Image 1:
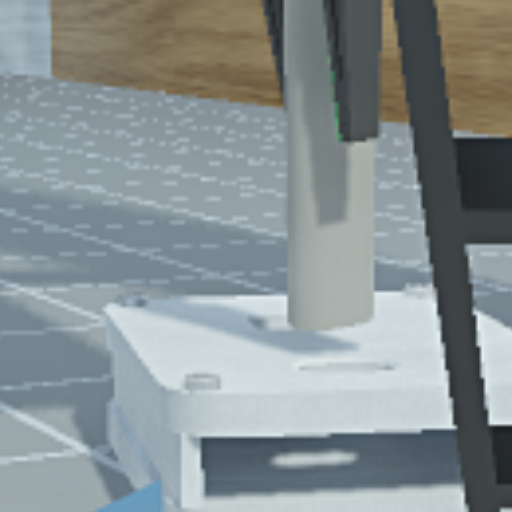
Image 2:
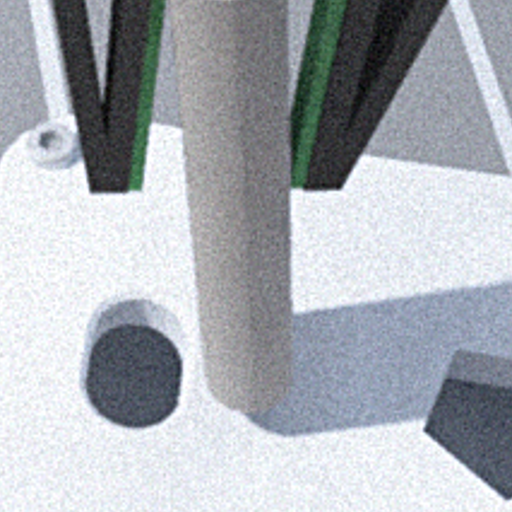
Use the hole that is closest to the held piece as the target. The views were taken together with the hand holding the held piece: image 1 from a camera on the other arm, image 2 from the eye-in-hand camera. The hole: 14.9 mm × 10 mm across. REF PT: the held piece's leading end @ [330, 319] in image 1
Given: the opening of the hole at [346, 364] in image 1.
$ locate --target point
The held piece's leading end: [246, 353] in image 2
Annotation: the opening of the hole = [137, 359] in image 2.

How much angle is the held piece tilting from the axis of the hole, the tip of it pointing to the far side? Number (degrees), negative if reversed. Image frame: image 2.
-2
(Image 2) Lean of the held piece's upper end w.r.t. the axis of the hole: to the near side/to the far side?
far side
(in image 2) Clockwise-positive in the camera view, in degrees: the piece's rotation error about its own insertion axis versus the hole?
-11°
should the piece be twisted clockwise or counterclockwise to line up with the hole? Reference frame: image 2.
clockwise
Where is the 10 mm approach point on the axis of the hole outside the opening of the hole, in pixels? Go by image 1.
[347, 297]
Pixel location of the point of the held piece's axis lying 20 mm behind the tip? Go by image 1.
[330, 189]
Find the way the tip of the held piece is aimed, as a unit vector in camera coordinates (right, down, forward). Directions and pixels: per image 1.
[0.02, 0.85, 0.52]
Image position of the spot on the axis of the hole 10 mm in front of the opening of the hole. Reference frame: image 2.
[146, 312]
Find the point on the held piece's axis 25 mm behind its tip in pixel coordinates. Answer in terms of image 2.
[237, 201]
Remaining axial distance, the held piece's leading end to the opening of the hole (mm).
5 mm
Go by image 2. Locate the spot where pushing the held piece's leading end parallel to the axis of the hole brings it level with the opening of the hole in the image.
[239, 376]
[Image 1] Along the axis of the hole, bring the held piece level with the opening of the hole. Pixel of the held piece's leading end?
[330, 351]
